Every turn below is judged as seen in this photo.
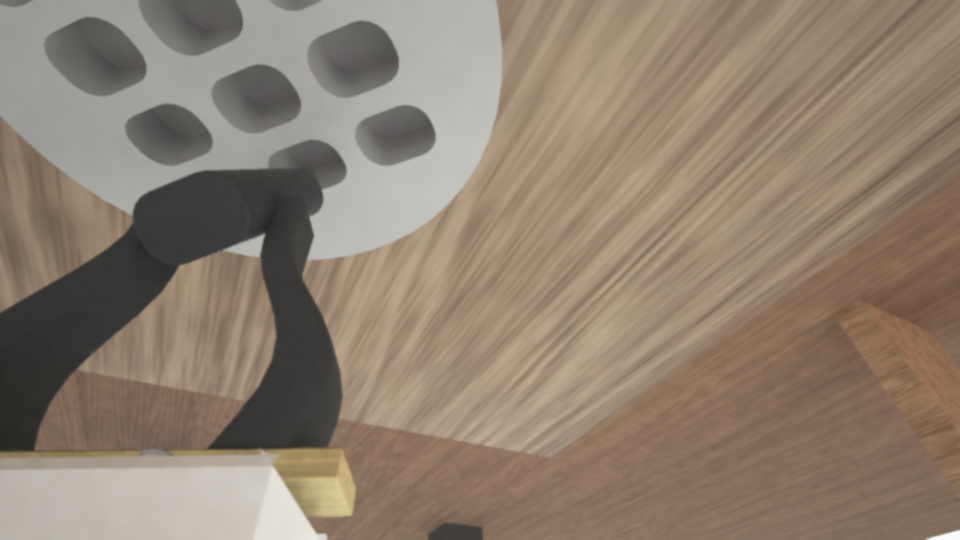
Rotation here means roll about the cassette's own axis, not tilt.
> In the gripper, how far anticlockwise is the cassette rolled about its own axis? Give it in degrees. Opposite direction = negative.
23
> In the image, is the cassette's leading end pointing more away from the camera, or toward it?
away
